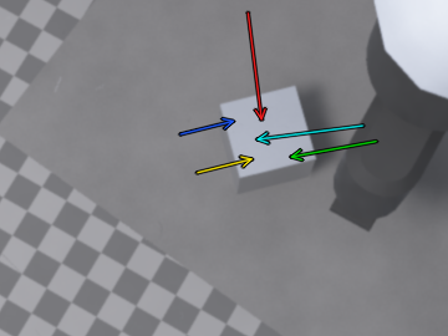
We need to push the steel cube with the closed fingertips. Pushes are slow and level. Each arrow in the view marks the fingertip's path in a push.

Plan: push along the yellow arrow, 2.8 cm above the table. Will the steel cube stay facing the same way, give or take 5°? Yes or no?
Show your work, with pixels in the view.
The push goes from (197, 172) to (251, 159).
In the view, it goes mostly right.
The center of mass is at (265, 141). Projected to the push's height, it's at (266, 134).
The push's line passes below the center of mass.
Pushing right, below the center of mass, turns it counterclockwise.
Answer: No
